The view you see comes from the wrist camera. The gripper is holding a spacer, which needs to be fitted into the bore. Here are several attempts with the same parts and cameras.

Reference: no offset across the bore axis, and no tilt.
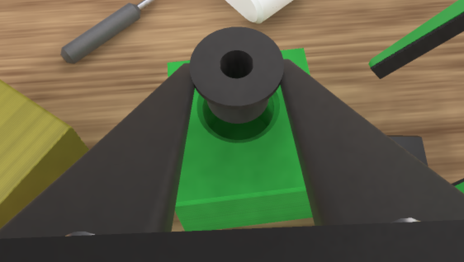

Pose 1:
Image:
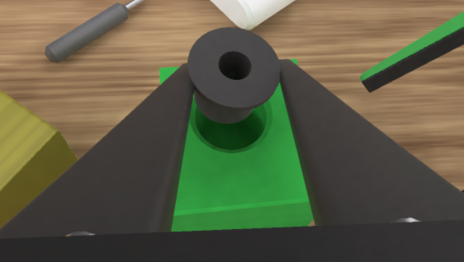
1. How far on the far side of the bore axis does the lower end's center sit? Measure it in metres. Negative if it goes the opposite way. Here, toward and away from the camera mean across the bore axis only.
0.0026

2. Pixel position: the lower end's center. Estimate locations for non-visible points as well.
(225,95)

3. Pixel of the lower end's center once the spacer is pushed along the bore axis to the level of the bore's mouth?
(224,105)

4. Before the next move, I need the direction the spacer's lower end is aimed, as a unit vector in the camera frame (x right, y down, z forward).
[-0.18, 0.52, 0.83]

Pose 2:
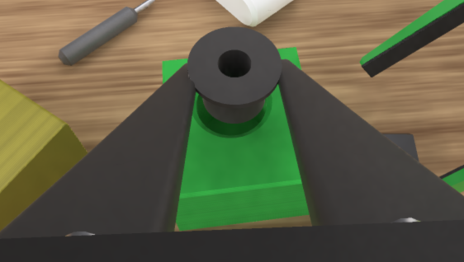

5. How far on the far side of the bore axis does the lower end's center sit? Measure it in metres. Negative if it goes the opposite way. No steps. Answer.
-0.0025

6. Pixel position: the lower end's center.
(234,95)

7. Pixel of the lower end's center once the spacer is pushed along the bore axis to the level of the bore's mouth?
(234,107)

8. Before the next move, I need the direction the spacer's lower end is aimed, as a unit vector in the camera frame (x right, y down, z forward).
[-0.02, 0.56, 0.83]

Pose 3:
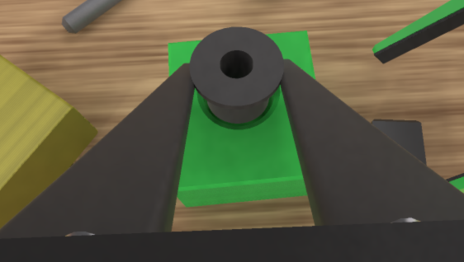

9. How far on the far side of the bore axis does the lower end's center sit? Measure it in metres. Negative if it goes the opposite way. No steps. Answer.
-0.0033

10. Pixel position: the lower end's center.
(237,95)

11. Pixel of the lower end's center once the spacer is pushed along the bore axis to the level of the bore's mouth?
(238,99)

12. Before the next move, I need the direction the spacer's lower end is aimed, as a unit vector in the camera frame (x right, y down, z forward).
[0.02, 0.54, 0.84]

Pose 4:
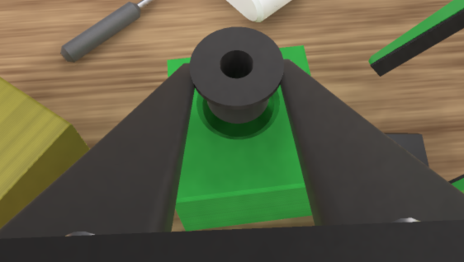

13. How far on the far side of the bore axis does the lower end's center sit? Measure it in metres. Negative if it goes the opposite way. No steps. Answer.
-0.0008

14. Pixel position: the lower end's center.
(237,95)

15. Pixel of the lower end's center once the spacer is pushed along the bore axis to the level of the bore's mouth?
(238,103)

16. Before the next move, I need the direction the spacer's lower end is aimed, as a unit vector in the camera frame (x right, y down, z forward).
[0.02, 0.54, 0.84]

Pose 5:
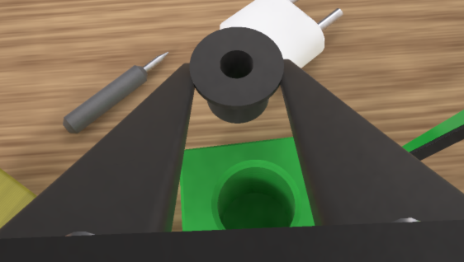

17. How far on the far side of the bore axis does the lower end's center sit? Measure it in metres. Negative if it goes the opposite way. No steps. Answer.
0.0290

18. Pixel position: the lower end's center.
(237,95)

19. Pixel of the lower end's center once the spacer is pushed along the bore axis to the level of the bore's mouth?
(238,112)

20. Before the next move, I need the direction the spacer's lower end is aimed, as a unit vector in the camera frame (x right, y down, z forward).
[0.02, 0.54, 0.84]

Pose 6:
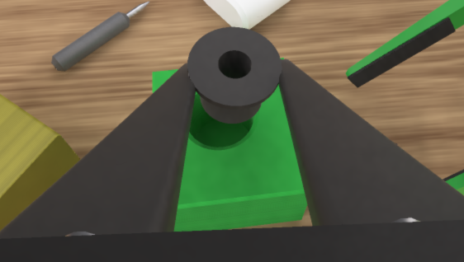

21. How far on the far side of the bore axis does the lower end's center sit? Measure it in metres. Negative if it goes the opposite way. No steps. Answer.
-0.0009

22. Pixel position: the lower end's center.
(231,95)

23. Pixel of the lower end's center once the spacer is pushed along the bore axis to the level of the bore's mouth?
(232,114)

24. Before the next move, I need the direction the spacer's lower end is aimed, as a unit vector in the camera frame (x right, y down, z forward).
[-0.07, 0.54, 0.84]

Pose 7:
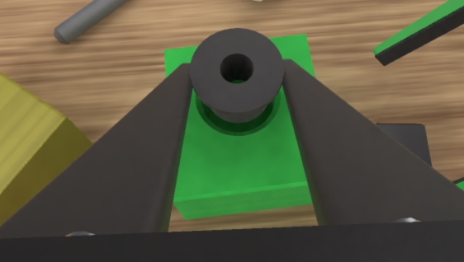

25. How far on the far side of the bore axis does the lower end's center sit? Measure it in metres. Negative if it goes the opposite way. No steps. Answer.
0.0004

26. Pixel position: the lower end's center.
(238,93)

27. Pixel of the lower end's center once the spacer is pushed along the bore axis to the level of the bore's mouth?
(238,93)

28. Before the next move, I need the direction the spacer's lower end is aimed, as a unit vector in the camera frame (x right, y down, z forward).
[0.02, 0.45, 0.89]
